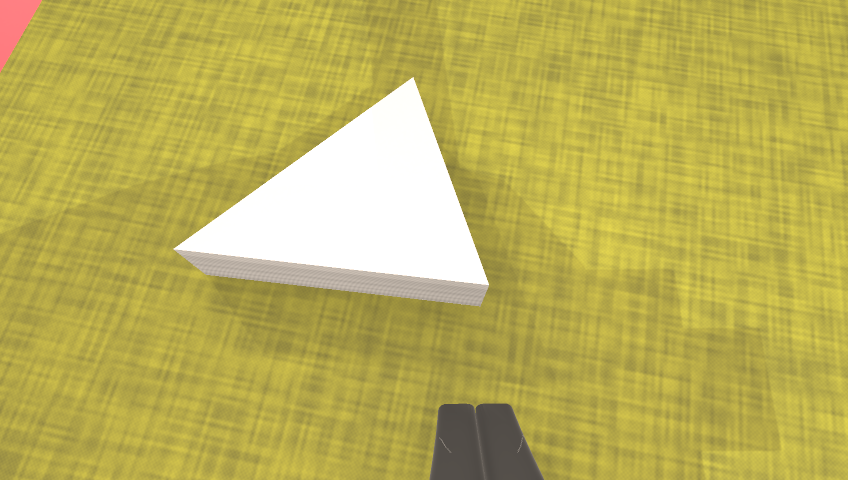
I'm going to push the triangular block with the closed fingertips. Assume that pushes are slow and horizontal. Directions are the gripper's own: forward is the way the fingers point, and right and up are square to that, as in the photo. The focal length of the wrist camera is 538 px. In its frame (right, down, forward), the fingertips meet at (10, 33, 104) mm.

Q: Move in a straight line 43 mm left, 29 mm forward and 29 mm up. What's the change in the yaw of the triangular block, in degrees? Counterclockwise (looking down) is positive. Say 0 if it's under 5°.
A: -25

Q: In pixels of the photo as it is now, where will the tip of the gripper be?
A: (270, 216)

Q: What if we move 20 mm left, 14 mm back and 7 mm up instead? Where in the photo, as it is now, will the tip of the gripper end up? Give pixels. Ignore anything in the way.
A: (361, 438)
